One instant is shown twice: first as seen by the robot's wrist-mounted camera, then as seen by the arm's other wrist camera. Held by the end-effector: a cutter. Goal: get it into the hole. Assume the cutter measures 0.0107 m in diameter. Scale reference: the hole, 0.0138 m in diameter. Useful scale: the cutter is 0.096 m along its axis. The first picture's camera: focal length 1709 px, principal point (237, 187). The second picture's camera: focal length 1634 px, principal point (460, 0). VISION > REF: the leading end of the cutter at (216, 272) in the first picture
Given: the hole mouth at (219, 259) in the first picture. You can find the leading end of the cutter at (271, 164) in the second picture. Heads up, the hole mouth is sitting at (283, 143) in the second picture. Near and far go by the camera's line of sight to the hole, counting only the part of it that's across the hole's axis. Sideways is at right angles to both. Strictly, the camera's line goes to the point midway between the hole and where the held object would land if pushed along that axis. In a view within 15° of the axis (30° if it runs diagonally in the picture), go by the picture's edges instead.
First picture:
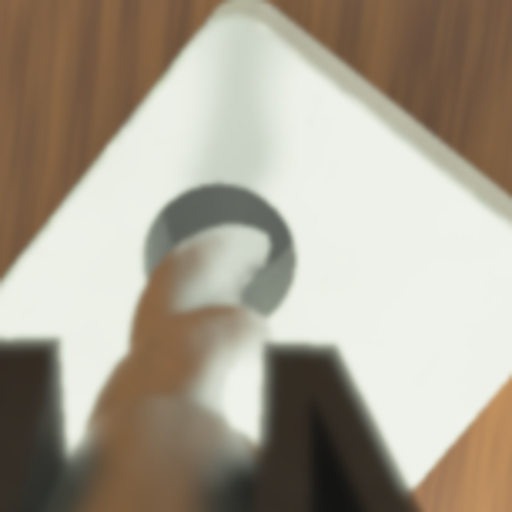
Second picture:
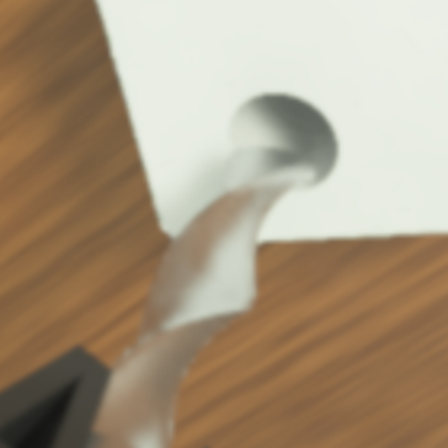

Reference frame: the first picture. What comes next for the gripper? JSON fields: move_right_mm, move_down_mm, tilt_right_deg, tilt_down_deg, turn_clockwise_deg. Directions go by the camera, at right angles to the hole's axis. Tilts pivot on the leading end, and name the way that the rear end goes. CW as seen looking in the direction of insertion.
{"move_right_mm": 0.0, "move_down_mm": 0.0, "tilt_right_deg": 0, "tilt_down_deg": 0, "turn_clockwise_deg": 0}

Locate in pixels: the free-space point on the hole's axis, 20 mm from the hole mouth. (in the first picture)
(205, 315)

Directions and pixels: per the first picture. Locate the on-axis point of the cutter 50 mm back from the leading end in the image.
(168, 467)

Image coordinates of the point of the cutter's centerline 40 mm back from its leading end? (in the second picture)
(154, 379)

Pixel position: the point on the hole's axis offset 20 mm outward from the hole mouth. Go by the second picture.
(233, 235)

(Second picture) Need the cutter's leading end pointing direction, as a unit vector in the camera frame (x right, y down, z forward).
[0.17, -0.42, 0.89]

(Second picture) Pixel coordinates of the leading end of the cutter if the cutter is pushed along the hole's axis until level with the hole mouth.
(283, 143)

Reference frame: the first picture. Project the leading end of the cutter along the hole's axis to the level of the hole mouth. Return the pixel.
(219, 259)
